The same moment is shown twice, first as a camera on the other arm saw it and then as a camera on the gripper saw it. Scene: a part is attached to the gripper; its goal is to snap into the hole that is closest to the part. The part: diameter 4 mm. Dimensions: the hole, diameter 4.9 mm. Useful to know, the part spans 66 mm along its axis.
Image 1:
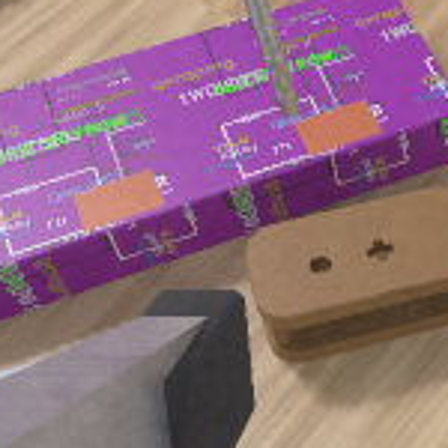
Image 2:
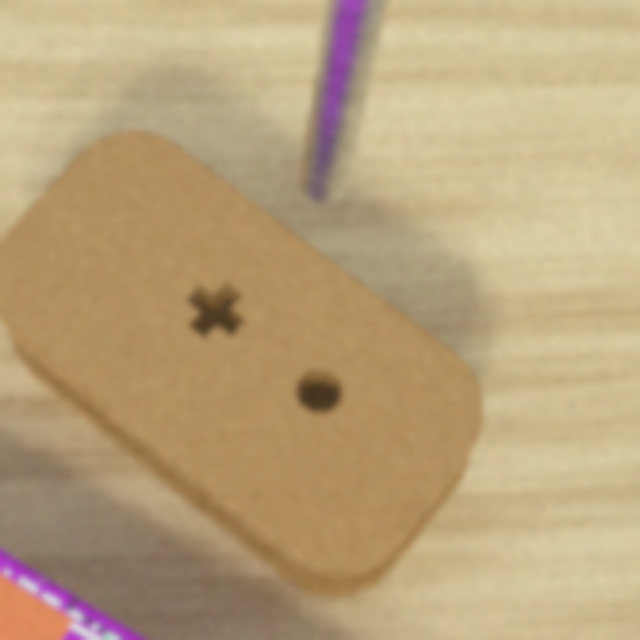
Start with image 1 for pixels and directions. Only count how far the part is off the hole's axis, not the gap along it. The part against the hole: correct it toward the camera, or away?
away
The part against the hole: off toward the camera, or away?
toward the camera
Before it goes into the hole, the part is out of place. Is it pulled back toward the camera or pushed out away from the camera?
Pulled back
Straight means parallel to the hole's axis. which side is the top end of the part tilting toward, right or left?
left
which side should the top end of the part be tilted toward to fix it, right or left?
right
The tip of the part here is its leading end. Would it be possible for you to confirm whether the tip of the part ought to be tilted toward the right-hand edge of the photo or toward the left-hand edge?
It ought to be tilted toward the left-hand edge.
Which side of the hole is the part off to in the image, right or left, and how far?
Right, 2 mm
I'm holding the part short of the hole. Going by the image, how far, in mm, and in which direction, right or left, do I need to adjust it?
2 mm, left
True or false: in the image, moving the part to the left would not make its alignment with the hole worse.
True
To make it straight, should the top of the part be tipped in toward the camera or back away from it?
It should be tipped 2 degrees back away from the camera.
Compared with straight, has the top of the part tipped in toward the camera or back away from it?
It has tipped 2 degrees in toward the camera.
